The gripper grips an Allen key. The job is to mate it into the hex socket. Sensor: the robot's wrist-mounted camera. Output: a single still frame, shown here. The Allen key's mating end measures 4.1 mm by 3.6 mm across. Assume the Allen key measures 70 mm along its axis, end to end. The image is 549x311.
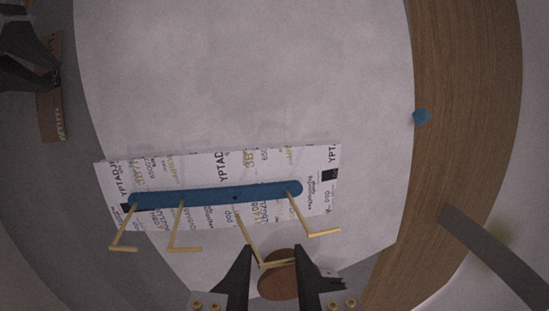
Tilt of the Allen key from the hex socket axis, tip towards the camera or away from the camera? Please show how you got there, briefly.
Tip at x=236, y=215
50 mm back along its center line: x=253, y=249
If it were straight, that would be at x=242, y=257
The difference has a component of 5.4 px towards the camera
At about 0.93 px/mm, that's 5.4 / 0.93 = 5.8 mm
Its back end leans asin(5.8 / 50) = 7° that way, so its tip points away from the camera
Answer: away
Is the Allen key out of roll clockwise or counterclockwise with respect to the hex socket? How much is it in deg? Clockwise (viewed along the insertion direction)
Can't tell exactly from this view: somewhere between 24 degrees clockwise and 38 degrees counterclockwise. I'd look again from closer, or from another side.
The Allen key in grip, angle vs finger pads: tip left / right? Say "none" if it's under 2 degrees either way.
left
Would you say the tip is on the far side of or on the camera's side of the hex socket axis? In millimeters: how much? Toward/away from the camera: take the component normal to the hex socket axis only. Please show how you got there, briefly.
Tip at x=236, y=215, hex socket at x=234, y=197
Gap along the axis ≈ 16.1 mm
Pushed straight in, it lands at x=235, y=205
Its miss has a component of 7.5 px away from the camera
Scale that way ≈ 0.88 px/mm
Offset = 7.5 / 0.88 = 8.5 mm
Answer: far side, 8.5 mm
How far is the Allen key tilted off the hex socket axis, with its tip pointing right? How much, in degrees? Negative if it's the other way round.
-10
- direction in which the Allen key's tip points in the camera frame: [-0.38, -0.23, 0.90]
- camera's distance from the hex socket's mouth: 19.3 cm
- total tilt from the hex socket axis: 12 degrees
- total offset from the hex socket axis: 8.5 mm
